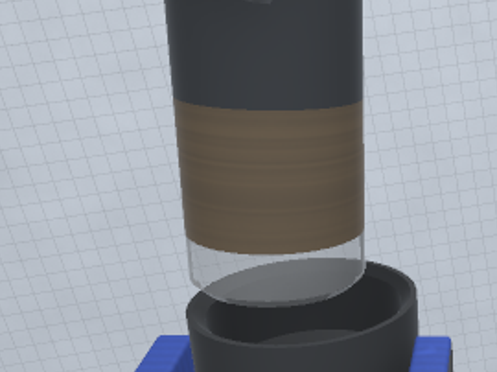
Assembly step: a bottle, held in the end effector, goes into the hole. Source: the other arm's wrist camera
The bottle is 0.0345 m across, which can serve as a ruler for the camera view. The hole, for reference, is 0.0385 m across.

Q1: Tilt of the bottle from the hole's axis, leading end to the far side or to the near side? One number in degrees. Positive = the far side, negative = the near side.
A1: -1
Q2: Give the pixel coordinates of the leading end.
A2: [279, 278]
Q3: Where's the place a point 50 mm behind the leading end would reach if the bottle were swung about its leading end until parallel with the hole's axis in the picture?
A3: [251, 25]
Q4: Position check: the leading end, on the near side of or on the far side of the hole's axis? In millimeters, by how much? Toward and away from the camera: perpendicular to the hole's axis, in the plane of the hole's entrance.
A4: far side, 6 mm
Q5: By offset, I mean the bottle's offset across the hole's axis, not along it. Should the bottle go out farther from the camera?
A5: No
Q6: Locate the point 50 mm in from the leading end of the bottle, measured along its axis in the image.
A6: [267, 25]
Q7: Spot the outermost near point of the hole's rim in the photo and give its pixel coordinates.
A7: [310, 337]
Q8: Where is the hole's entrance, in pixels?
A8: [304, 297]
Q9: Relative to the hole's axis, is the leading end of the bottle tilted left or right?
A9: left
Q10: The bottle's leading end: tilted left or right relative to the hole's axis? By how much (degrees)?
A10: left, 3 degrees
